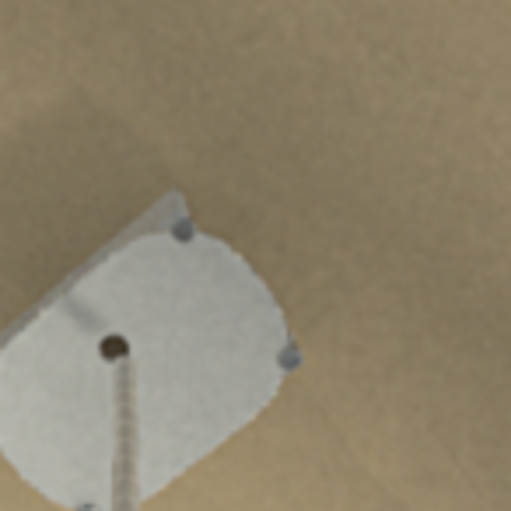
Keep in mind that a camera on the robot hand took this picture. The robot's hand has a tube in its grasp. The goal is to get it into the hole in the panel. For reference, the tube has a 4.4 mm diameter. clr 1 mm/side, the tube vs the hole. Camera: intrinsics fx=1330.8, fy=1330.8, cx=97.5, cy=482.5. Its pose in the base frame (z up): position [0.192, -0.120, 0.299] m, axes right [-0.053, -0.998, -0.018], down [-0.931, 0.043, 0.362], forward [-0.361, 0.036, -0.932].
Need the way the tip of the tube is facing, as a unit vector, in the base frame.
[0.10, 0.00, -1.00]

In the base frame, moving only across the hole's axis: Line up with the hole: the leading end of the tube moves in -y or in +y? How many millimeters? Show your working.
Move right ≈ -2.3 mm, along [-0.06, -1.00, 0.00]
Move away from the camera ≈ -1.0 mm, along [-1.00, 0.06, 0.00]
y: -2.3 × -1.0 + -1.0 × 0.06 = 2.2 mm
Answer: 2.2 mm +y

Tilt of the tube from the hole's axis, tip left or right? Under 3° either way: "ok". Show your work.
Tip at (125, 365)
50 mm back along its center line: (125, 475)
If it were straight, that would be at (125, 449)
The difference has a component of 0.5 px right
At about 5.95 px/mm, that's 0.5 / 5.95 = 0.1 mm
Its tail end leans asin(0.1 / 50) = 0° that way
Answer: ok

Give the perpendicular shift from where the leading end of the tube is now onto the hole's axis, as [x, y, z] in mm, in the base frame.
[1.1, 2.3, 0.0]

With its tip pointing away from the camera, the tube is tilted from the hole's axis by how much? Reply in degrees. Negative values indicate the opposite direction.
-6

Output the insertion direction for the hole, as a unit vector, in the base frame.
[0.00, 0.00, -1.00]

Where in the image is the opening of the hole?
(113, 349)

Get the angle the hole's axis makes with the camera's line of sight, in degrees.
16

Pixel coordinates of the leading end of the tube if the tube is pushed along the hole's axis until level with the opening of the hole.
(125, 353)

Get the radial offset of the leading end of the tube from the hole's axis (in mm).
2.5

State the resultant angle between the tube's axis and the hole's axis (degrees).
6
